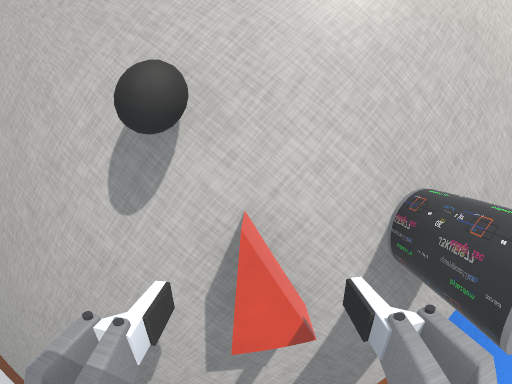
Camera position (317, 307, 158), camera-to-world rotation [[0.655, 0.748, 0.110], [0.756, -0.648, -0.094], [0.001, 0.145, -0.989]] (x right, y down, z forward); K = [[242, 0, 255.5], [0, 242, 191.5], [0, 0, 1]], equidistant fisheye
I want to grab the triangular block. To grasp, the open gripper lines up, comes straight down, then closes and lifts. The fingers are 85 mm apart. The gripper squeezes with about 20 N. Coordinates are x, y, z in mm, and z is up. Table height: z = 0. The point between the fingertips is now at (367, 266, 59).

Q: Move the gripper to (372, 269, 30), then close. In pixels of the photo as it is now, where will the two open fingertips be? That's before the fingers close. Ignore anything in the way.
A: (196, 272) and (337, 268)

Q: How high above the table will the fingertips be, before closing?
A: 30 mm

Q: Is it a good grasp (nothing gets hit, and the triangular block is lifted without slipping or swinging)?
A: Yes.

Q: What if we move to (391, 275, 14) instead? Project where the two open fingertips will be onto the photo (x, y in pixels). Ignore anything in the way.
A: (227, 277) and (351, 271)

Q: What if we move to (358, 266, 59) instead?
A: (159, 282) and (334, 281)
